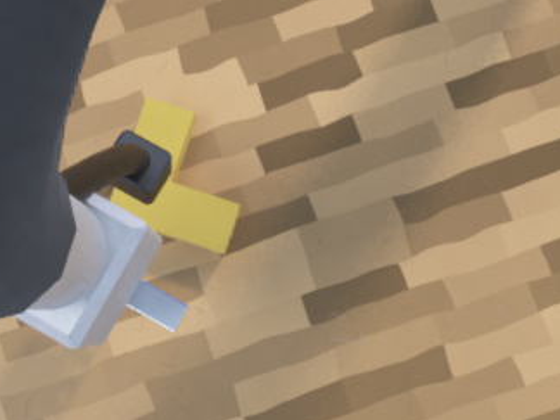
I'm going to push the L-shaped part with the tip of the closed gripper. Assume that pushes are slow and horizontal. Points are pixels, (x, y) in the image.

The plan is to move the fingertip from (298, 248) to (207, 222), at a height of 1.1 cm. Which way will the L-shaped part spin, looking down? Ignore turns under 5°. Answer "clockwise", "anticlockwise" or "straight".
clockwise
